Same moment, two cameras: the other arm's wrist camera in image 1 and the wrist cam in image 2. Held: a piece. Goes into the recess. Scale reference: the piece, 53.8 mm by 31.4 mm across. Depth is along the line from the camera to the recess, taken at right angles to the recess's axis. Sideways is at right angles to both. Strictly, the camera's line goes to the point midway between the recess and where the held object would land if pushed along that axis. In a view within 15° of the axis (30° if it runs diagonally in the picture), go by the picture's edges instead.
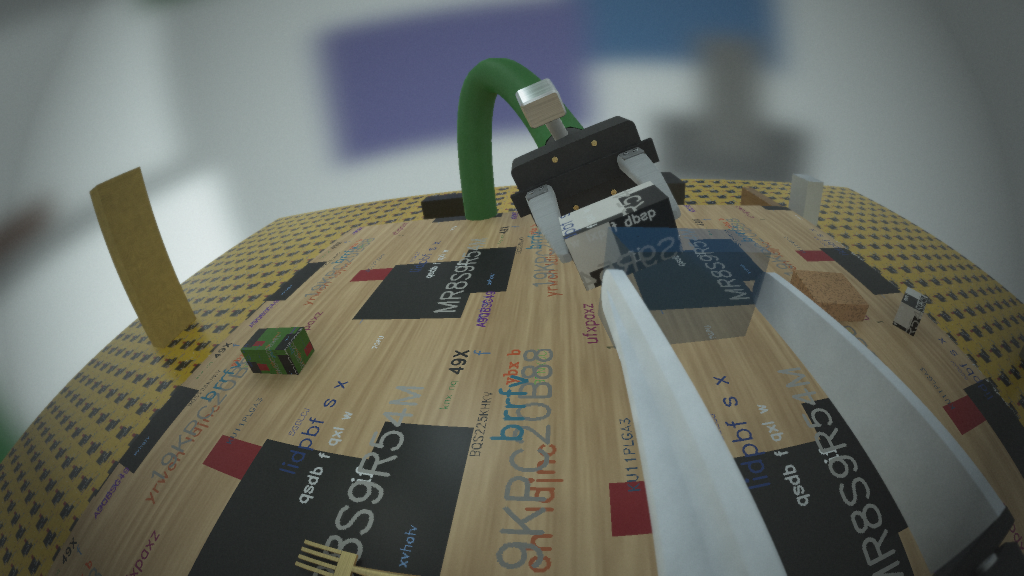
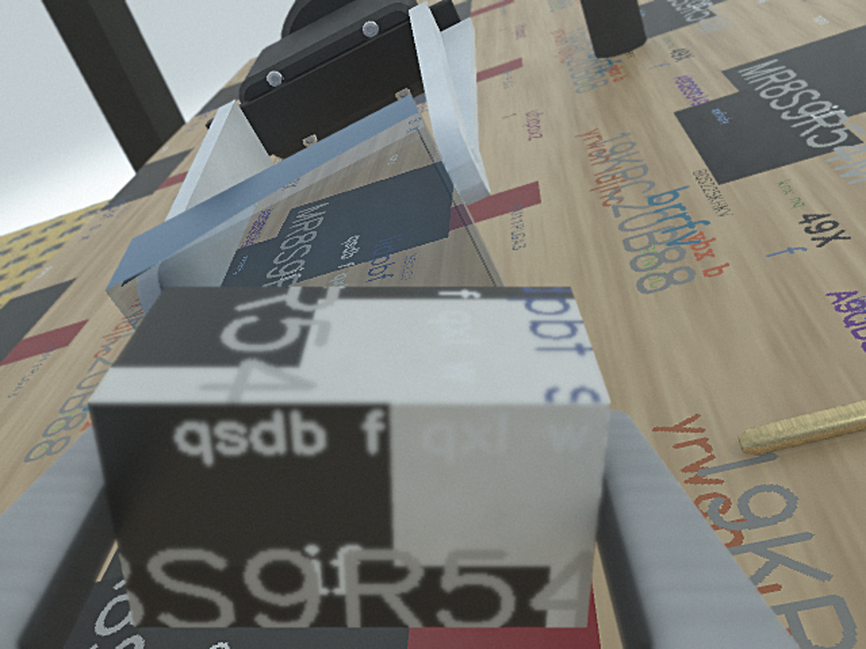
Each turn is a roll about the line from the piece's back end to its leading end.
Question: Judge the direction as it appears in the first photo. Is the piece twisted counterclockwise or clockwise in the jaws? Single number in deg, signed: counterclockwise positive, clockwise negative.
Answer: 0
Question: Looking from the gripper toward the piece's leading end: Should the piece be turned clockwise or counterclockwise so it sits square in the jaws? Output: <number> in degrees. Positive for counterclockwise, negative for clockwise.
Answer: 0
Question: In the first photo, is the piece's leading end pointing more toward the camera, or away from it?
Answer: toward
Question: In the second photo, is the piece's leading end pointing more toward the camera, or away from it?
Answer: away
